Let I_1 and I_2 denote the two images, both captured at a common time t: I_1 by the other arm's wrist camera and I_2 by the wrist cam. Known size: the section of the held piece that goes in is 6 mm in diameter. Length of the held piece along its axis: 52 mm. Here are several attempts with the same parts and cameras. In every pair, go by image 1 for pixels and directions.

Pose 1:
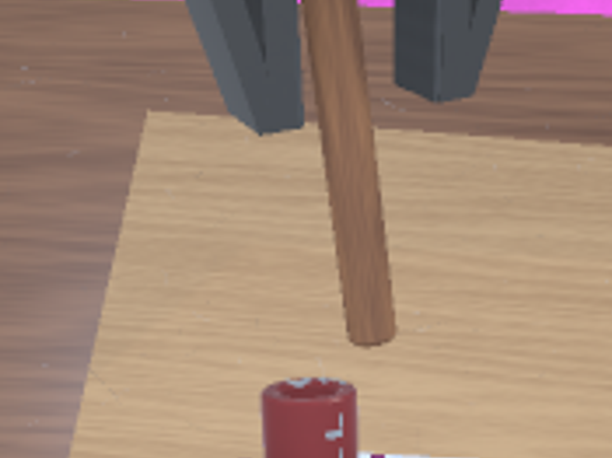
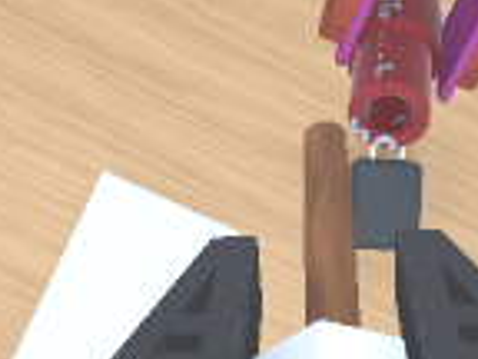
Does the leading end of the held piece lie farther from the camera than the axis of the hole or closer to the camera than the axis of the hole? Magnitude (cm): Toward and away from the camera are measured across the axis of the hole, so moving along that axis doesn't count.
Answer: Farther, 0.31 cm

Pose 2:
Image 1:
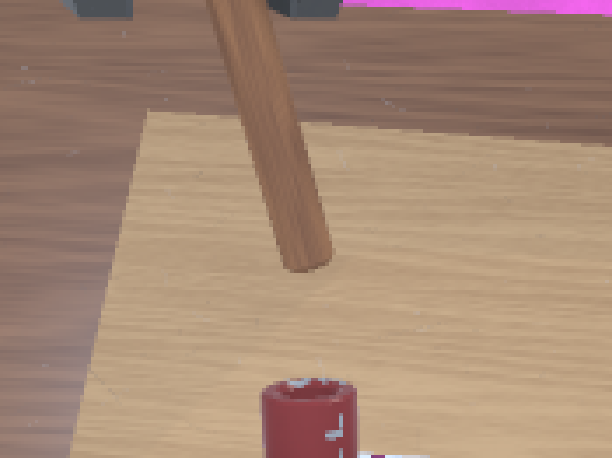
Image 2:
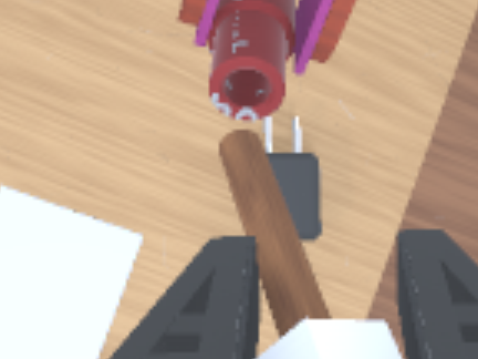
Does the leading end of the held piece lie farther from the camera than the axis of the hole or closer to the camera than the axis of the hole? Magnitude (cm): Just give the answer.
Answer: Closer, 0.11 cm

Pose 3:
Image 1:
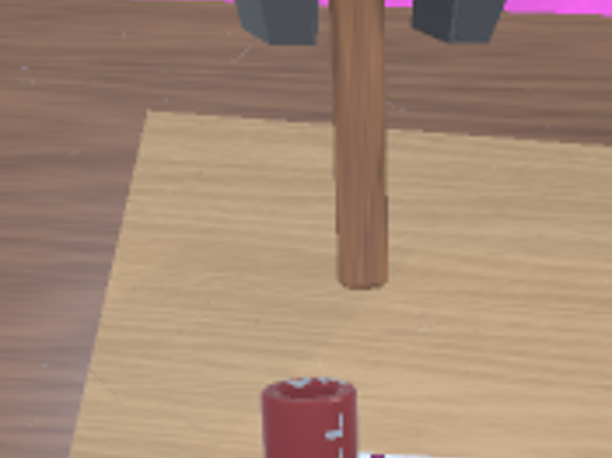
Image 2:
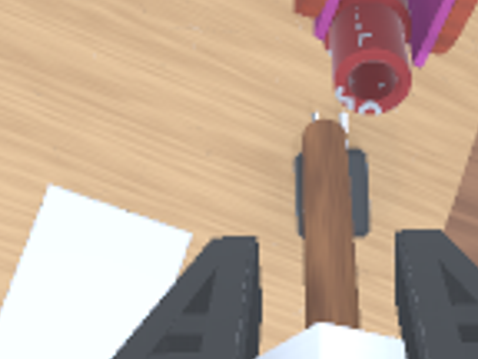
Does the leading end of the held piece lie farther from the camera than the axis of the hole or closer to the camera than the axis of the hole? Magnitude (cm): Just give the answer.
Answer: Farther, 0.28 cm

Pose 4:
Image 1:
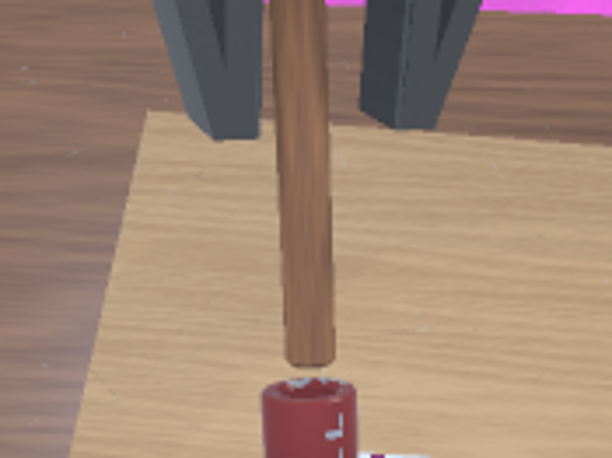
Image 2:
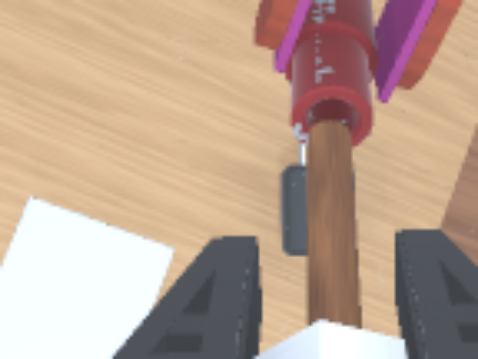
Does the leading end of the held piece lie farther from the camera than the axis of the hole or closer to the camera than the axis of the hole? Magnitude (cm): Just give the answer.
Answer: Farther, 0.02 cm

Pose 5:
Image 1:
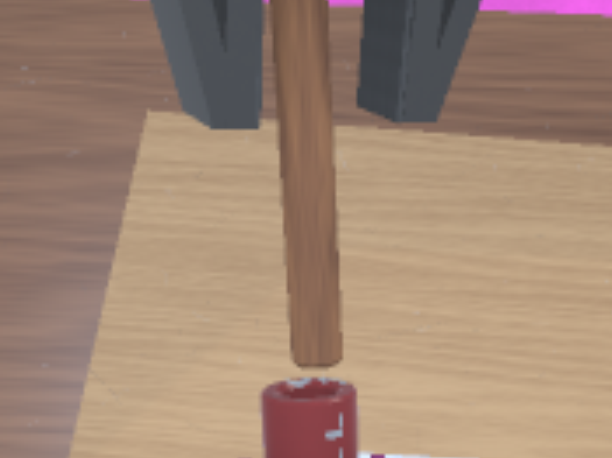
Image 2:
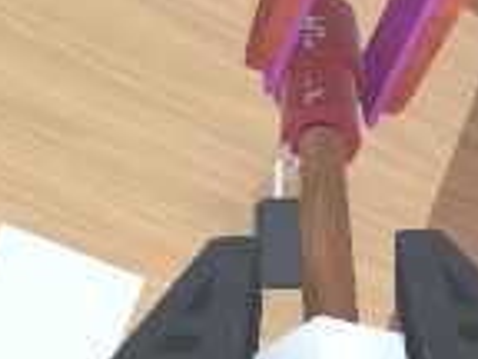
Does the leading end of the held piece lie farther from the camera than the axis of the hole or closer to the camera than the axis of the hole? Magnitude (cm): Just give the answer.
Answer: Closer, 0.28 cm
